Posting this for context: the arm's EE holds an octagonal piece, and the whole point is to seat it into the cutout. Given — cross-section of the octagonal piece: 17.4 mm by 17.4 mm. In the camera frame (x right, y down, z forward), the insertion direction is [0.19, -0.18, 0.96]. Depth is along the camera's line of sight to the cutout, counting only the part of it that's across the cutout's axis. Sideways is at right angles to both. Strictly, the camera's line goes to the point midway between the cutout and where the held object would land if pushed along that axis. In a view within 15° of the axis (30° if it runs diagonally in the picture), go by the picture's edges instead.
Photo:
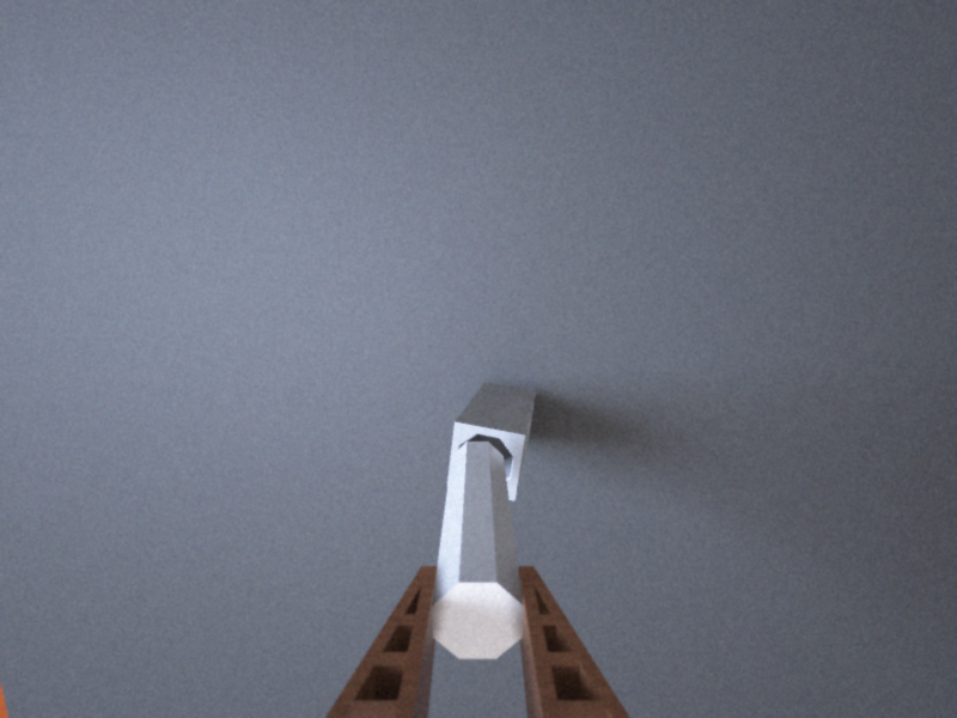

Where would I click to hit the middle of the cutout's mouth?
(484,461)
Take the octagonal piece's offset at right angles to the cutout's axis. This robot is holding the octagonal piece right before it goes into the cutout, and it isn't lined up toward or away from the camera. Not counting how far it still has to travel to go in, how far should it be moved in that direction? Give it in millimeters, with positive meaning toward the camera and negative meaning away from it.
-5.0 mm
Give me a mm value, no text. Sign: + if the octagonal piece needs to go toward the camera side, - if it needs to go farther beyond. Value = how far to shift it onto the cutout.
-5.0
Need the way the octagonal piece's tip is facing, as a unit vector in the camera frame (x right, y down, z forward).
[0.00, -0.22, 0.98]
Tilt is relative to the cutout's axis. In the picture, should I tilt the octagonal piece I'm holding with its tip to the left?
No
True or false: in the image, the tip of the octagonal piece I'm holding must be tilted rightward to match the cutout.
True
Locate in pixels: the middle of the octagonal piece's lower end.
(477,465)
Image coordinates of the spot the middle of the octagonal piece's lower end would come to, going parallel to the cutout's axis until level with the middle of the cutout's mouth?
(485,448)
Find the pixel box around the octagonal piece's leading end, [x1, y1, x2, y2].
[451, 441, 503, 489]
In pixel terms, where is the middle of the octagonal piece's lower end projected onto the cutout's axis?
(476,480)
